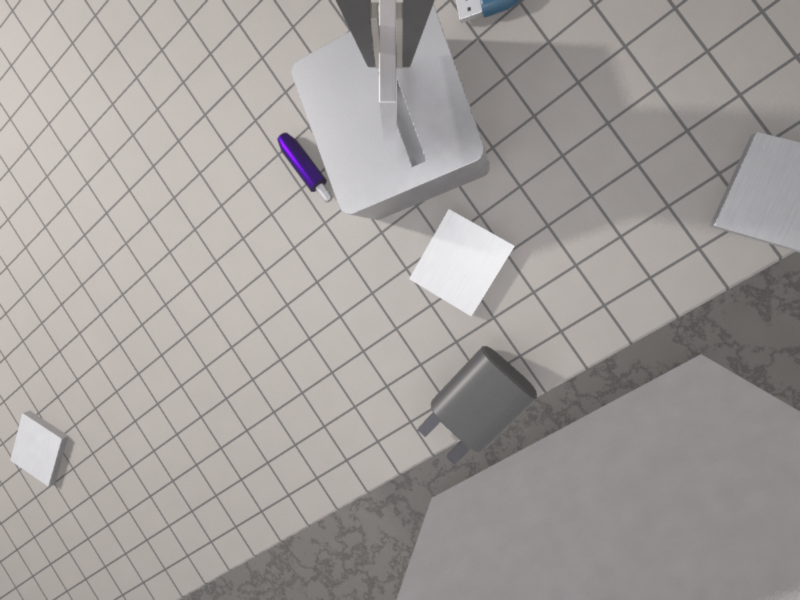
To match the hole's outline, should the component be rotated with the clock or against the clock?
against
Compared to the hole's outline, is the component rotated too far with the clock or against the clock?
with
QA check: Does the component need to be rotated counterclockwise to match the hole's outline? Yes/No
Yes
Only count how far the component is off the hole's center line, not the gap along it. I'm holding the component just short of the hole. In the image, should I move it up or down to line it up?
down
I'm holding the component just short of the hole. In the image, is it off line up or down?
up
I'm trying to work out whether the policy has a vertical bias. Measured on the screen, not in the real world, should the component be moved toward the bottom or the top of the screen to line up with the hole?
Bottom
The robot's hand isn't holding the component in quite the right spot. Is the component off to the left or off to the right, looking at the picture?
It's off to the left.
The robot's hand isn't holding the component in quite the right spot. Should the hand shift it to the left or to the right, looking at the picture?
It should shift it to the right.
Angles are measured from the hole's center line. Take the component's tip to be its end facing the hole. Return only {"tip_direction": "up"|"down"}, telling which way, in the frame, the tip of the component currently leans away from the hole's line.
{"tip_direction": "down"}
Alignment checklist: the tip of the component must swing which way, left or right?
right
